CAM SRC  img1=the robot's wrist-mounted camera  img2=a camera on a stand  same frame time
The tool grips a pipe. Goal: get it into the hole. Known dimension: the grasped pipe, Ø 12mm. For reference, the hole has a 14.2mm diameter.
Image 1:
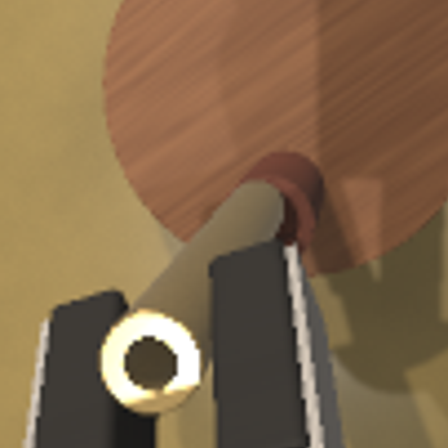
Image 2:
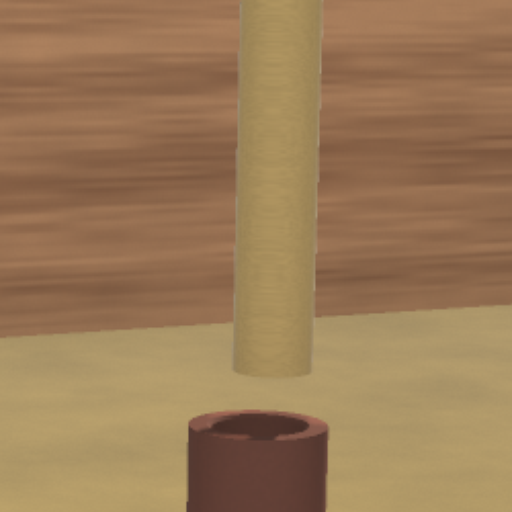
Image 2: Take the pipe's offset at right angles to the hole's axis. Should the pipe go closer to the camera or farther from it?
Closer

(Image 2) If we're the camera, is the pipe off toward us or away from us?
away from us

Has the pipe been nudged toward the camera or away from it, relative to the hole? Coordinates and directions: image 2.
Away from it

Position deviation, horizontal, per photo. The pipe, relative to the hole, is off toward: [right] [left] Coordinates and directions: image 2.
Right

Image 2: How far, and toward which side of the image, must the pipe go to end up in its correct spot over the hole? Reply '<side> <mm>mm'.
left 1.9mm
